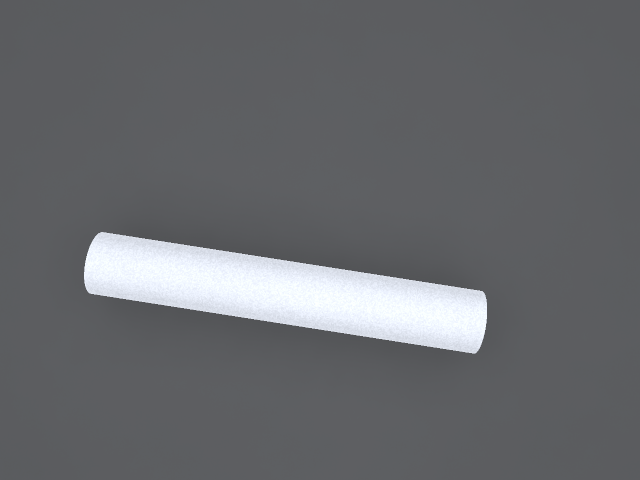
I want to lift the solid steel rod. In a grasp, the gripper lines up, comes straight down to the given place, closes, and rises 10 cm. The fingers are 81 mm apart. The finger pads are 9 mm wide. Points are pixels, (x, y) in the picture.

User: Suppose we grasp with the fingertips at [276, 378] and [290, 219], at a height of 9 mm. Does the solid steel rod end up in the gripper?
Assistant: Yes.
